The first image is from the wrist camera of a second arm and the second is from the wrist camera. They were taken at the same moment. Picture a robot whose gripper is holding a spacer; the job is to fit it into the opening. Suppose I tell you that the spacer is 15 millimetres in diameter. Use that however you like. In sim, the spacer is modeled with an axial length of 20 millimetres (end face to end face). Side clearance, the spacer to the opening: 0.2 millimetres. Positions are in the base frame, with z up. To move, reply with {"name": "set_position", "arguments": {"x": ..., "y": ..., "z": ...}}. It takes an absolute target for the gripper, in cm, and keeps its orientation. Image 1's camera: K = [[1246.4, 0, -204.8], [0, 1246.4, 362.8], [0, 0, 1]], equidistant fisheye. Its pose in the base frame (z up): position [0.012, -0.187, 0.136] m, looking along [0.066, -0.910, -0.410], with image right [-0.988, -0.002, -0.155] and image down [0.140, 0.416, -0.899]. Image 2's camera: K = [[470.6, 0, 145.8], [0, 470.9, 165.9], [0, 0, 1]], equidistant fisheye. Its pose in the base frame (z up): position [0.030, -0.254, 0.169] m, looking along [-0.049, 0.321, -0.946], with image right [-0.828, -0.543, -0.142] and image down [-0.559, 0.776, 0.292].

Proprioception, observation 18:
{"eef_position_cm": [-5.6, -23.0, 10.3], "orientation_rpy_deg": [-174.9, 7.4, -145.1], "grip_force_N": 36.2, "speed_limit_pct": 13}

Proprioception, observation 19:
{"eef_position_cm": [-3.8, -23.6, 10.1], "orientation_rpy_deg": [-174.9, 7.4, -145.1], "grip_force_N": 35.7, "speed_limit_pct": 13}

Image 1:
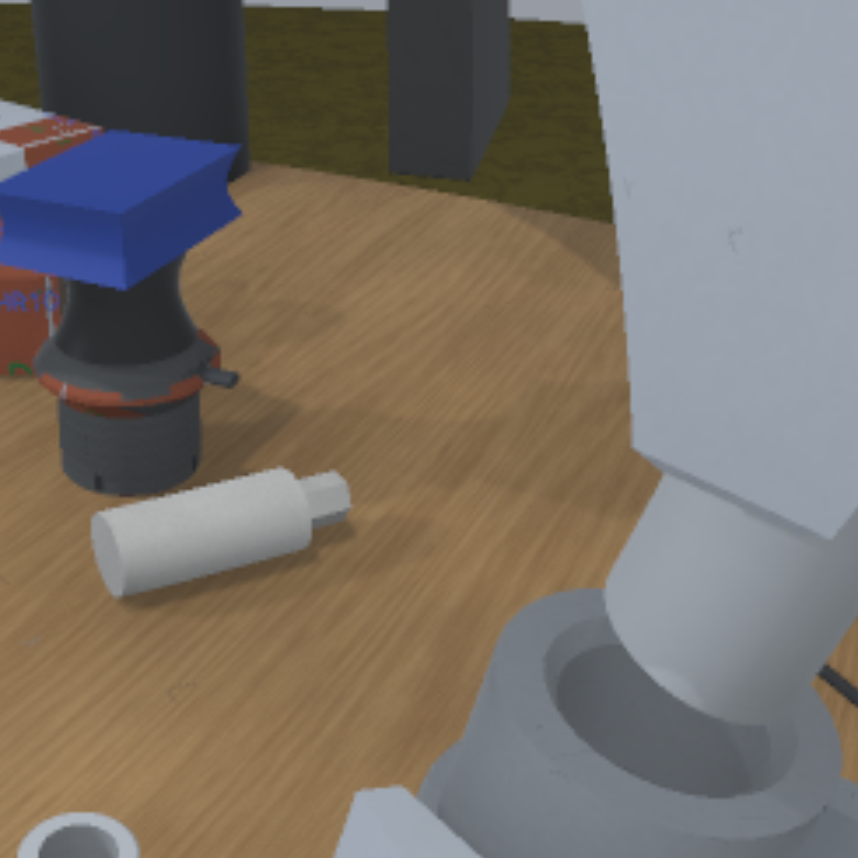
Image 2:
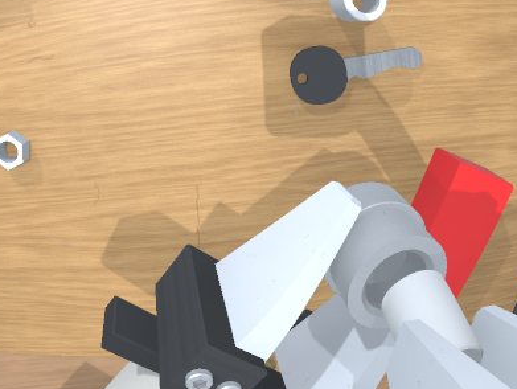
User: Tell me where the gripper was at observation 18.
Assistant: [-5.6, -23.0, 10.3]
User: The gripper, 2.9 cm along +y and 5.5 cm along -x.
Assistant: {"name": "set_position", "arguments": {"x": -9.3, "y": -20.7, "z": 10.1}}
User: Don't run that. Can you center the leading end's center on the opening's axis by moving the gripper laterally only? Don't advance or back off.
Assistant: {"name": "set_position", "arguments": {"x": -3.7, "y": -23.5, "z": 10.1}}
